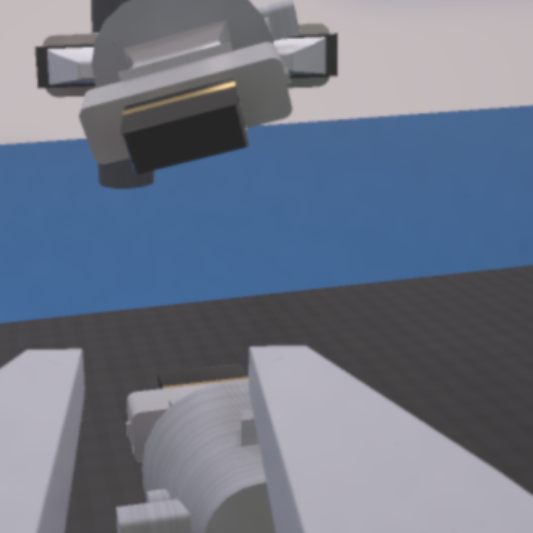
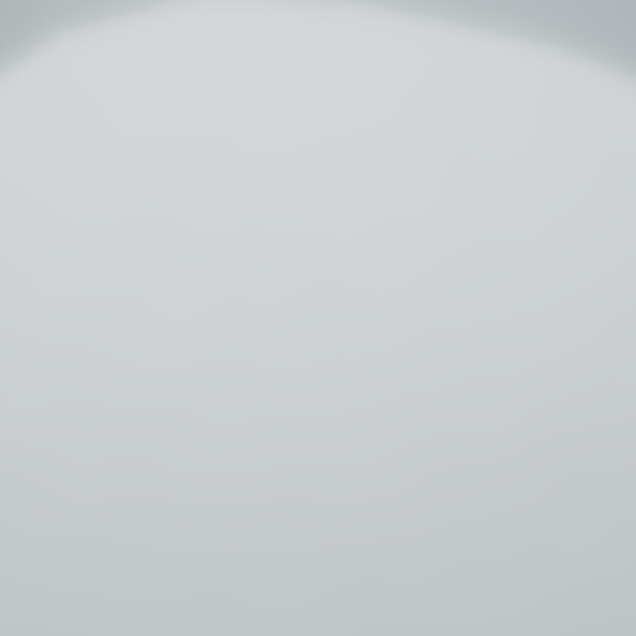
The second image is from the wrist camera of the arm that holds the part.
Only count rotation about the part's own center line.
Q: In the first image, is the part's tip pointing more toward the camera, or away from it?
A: Toward

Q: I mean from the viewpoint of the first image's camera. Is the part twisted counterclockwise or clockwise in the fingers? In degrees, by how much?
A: 13° counterclockwise

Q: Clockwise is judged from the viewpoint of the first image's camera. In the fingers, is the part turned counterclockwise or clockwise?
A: Counterclockwise

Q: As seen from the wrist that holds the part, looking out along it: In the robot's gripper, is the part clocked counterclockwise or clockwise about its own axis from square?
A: Clockwise

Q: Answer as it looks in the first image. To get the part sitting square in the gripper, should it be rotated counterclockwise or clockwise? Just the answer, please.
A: Clockwise
